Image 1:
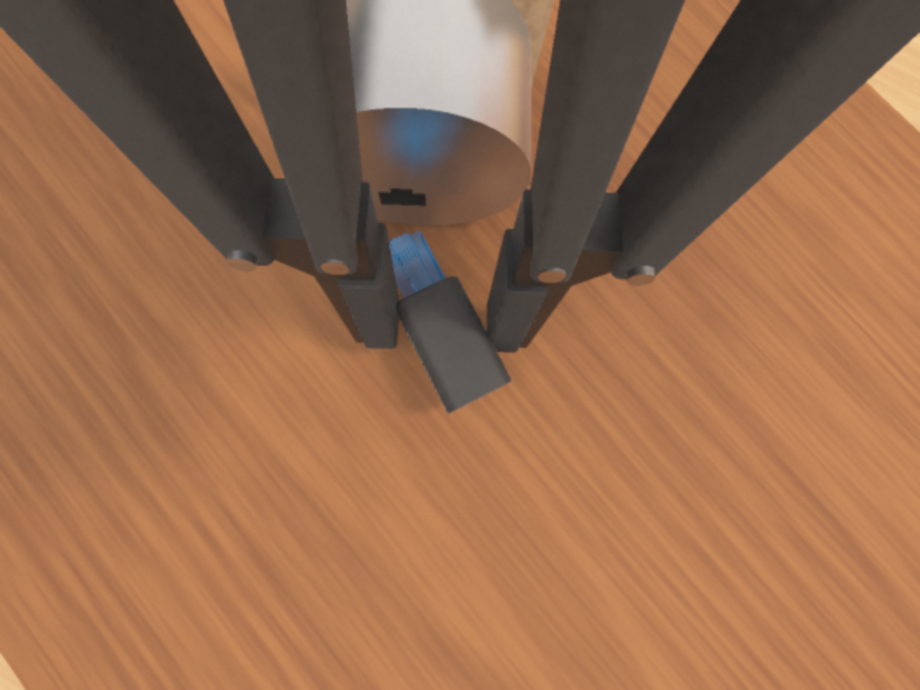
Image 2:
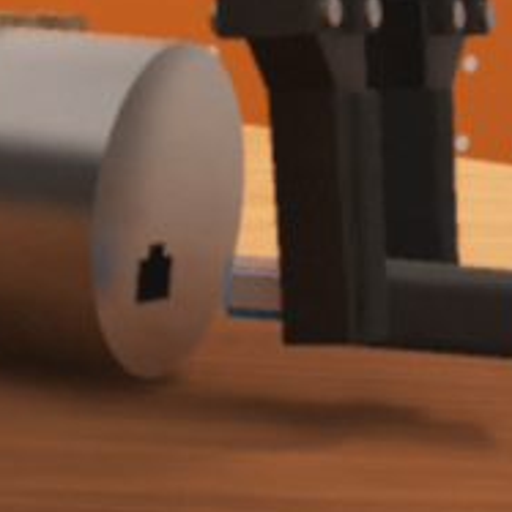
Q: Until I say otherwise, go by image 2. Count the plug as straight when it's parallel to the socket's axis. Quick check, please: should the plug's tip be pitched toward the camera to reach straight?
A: No
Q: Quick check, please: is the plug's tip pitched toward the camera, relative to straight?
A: Yes
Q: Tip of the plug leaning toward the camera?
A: Yes
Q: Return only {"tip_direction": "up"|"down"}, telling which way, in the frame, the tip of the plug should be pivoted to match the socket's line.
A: {"tip_direction": "up"}
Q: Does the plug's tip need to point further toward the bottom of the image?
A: No
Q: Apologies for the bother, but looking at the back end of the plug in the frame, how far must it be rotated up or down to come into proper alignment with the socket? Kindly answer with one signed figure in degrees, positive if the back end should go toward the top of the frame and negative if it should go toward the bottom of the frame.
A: -4°
